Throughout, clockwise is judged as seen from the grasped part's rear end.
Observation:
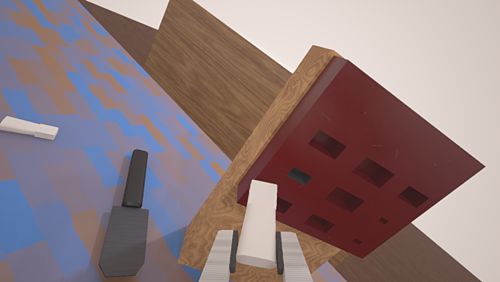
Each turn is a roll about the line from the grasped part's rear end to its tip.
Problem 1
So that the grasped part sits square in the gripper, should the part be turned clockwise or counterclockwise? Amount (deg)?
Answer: counterclockwise, 9.0°

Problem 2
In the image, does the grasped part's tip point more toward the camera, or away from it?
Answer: away

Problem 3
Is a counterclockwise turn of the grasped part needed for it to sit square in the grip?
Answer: yes
